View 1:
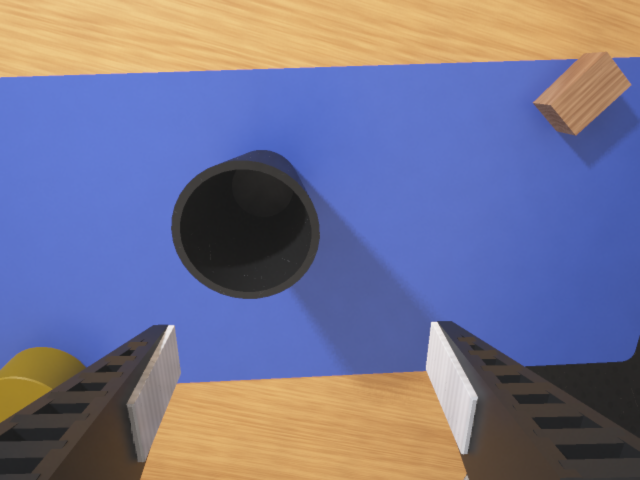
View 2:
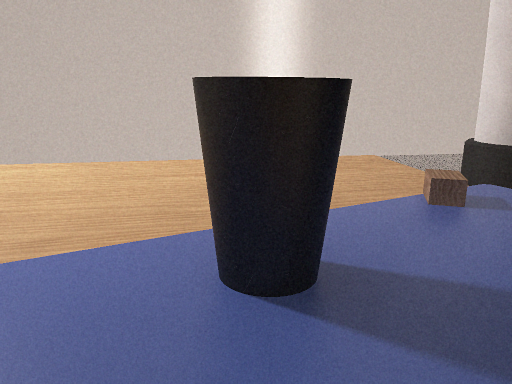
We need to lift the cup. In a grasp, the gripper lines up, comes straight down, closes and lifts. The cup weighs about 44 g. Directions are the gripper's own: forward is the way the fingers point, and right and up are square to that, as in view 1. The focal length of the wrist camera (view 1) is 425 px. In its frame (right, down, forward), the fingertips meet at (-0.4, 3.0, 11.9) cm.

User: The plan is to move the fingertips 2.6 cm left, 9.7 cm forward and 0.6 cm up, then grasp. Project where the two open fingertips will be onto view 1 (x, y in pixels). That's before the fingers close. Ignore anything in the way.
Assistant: (176, 218) and (321, 217)

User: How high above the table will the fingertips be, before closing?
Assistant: 4.9 cm

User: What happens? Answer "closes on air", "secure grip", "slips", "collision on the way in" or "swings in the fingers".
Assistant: secure grip
